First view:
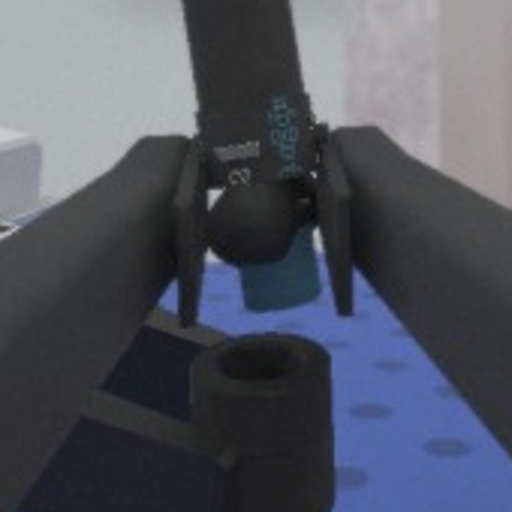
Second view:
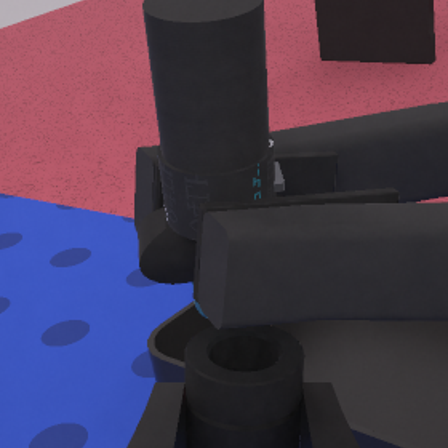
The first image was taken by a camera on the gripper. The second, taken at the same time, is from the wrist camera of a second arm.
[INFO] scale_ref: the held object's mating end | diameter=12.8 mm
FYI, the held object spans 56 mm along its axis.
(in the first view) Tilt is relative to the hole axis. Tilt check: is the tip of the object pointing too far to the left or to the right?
right
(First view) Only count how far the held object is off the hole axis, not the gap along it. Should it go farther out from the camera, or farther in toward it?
Farther in toward the camera, 1.5 mm.
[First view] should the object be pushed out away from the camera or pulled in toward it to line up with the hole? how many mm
pulled in toward the camera, 1.5 mm
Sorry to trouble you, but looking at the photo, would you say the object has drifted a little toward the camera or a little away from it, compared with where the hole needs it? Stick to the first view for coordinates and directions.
away
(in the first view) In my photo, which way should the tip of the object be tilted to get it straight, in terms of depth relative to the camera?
Away from the camera
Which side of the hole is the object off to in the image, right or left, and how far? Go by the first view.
Right, 4.0 mm
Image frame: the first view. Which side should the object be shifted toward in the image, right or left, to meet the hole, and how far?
Left, 4.0 mm
